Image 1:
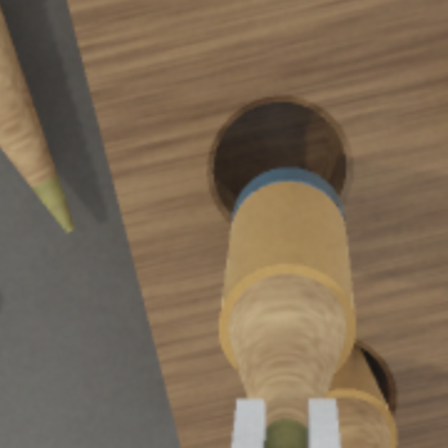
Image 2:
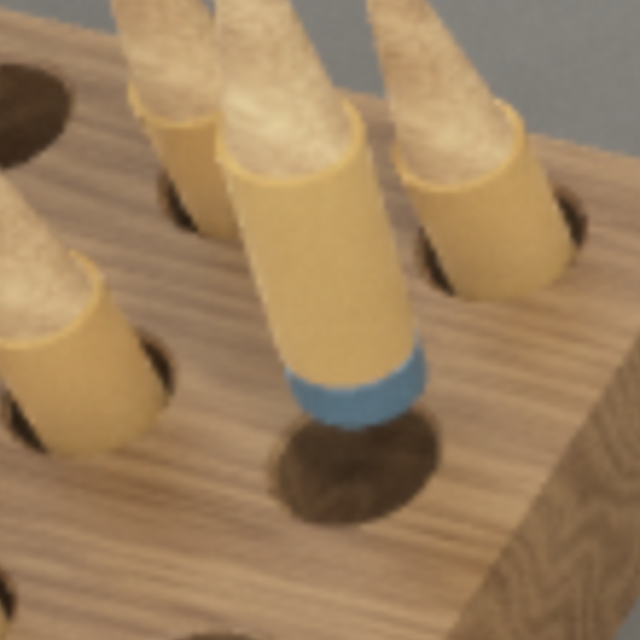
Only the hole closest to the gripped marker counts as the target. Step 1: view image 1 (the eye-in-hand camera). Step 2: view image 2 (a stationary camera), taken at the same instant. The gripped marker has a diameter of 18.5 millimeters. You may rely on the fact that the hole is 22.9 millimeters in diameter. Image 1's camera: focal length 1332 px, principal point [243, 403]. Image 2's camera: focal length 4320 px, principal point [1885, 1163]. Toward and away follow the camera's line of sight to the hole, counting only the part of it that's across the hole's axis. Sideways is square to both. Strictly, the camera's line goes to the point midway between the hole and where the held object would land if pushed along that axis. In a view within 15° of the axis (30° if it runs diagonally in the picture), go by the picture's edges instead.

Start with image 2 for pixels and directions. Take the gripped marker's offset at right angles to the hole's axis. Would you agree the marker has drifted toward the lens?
No

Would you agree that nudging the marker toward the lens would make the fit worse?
No

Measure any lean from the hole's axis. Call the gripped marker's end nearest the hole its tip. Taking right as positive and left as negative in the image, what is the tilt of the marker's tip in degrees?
-8°

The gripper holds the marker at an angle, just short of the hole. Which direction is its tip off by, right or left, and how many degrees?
Left, 8 degrees

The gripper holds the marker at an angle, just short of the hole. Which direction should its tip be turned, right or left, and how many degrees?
Right, 8 degrees

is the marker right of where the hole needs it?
yes

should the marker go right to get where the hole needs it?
no

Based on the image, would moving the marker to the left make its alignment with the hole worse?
No
